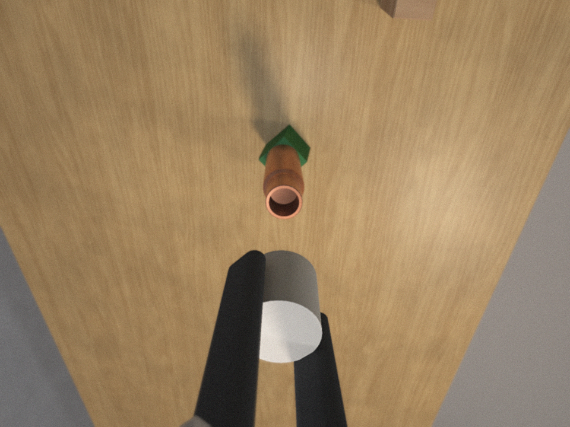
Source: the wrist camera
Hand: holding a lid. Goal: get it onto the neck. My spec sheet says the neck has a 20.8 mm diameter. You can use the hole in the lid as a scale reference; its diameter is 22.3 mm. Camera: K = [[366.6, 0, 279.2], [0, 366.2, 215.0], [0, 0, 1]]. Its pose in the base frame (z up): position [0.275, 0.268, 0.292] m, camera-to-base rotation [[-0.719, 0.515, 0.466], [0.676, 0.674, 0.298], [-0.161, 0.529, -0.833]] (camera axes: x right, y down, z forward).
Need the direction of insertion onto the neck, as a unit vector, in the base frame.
[0.22, 0.00, -0.98]
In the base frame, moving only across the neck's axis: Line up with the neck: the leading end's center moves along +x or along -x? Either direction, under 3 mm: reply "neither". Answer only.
neither
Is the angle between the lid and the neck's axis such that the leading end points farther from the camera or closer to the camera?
closer
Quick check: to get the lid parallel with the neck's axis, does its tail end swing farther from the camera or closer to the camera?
closer
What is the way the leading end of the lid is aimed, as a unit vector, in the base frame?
[0.15, -0.03, -0.99]
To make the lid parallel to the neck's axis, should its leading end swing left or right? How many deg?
2 degrees left
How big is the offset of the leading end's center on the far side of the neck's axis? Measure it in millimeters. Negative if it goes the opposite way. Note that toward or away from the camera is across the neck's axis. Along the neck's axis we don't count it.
1.2
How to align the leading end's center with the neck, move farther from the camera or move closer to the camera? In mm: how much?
1.2 mm closer
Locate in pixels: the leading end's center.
(281, 279)
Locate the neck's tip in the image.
(284, 202)
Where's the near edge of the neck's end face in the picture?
(283, 185)
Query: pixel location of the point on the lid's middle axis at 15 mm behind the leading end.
(280, 306)
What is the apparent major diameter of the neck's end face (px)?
36
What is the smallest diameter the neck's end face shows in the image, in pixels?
33
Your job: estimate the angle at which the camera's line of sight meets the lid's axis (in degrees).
38
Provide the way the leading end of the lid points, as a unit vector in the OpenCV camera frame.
[0.03, -0.47, 0.88]
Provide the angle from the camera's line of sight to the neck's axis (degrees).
22
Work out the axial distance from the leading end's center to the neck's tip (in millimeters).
73.9
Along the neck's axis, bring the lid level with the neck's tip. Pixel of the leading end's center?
(281, 204)
